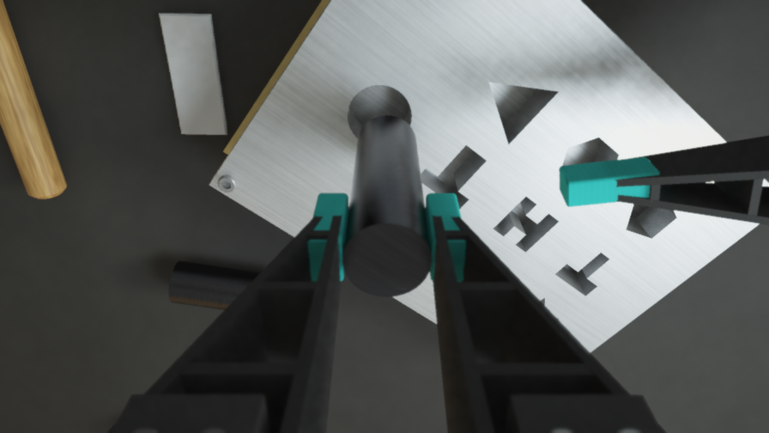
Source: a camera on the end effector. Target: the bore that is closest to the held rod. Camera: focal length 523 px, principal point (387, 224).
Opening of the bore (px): (379, 117)
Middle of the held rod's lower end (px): (387, 143)
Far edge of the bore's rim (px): (379, 147)
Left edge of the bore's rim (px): (347, 116)
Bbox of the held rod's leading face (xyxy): [357, 115, 416, 170]
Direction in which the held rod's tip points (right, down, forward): [0.00, -0.51, 0.86]
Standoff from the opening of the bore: 7.5 mm
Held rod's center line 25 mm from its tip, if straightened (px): (387, 174)
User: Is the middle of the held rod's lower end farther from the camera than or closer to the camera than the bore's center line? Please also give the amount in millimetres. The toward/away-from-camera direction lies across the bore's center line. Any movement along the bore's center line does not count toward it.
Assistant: 7.1 mm farther
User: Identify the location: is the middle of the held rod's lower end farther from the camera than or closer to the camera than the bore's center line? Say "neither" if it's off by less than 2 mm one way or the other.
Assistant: Farther
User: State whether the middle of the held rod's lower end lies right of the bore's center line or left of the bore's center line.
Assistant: Right
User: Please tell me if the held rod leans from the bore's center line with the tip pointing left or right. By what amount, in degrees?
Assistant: 0°
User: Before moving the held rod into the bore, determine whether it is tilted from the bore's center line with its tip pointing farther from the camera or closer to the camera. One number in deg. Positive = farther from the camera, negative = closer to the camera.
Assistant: 0
